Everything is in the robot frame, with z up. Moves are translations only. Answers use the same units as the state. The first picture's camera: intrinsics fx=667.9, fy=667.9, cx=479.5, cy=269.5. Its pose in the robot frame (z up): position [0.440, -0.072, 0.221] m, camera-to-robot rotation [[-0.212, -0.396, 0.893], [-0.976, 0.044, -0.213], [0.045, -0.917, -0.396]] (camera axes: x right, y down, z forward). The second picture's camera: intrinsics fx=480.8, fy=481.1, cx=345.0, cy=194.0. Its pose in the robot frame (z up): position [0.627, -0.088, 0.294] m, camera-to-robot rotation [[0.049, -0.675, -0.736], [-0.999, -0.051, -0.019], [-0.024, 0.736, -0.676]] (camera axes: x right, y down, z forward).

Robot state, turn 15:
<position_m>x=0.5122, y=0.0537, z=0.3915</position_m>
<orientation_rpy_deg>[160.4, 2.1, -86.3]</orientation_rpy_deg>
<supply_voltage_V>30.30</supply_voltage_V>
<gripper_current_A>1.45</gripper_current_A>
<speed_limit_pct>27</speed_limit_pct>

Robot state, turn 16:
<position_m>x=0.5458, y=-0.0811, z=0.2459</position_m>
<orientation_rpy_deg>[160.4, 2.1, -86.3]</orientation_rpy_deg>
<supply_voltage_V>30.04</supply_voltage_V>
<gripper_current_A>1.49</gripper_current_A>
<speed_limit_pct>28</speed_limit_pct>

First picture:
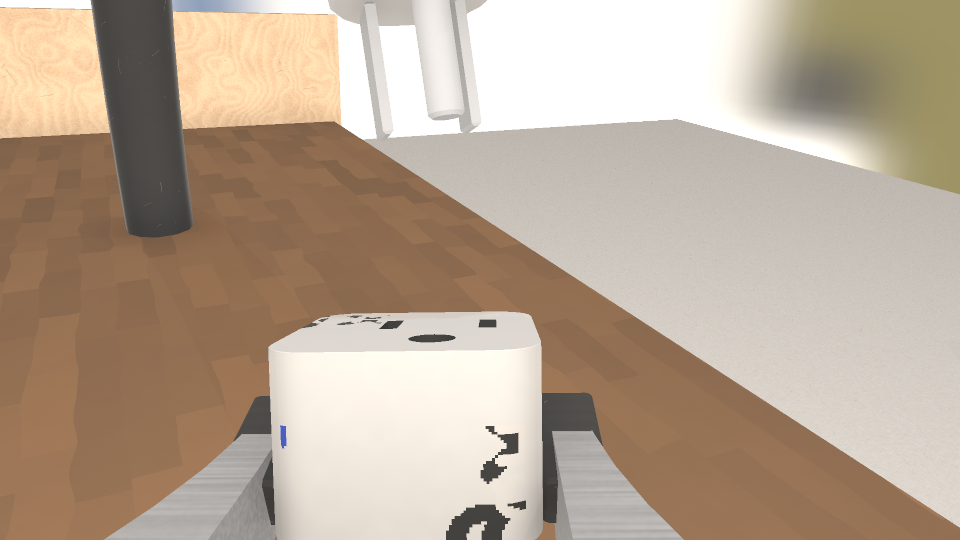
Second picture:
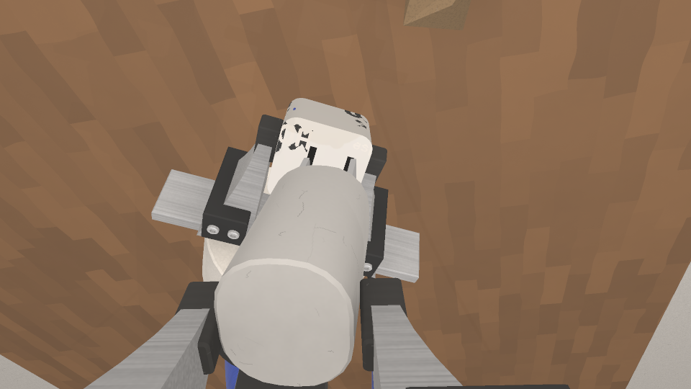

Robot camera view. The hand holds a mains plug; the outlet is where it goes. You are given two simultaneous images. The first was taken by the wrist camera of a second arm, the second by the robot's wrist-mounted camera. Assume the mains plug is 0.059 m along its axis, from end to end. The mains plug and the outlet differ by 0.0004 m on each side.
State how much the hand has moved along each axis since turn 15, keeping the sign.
x=0.0336, y=-0.1348, z=-0.1456
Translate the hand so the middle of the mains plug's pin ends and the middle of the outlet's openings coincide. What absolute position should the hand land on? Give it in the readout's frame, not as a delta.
x=0.5280, y=-0.0787, z=0.2241
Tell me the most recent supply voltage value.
30.04 V
